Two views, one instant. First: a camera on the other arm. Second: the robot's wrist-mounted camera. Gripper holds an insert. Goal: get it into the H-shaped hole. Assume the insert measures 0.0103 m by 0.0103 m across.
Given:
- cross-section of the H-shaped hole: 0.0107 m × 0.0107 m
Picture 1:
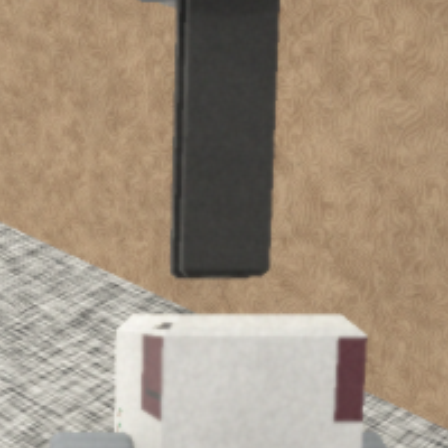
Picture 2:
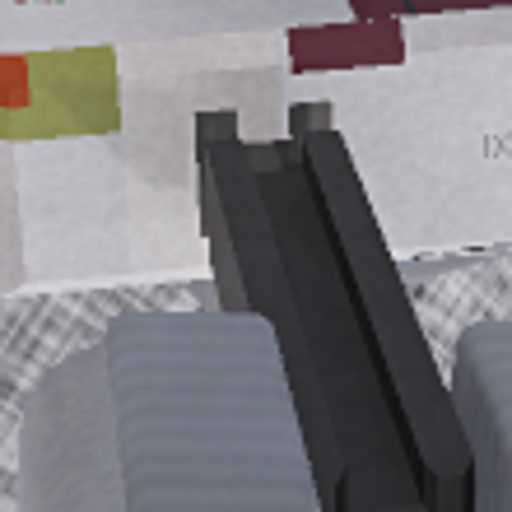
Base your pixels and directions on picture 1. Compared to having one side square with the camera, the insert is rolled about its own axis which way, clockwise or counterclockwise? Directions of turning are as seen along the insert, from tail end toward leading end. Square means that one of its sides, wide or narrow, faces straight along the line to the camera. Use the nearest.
counterclockwise
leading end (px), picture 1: (217, 277)
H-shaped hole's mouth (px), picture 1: (216, 314)
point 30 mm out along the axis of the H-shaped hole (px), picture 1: (224, 61)
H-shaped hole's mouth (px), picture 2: (265, 169)
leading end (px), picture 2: (272, 193)
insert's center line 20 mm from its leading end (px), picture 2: (310, 311)
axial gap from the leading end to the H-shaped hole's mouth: 5 mm
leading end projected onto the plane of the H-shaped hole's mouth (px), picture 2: (265, 169)
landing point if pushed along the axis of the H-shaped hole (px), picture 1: (216, 314)
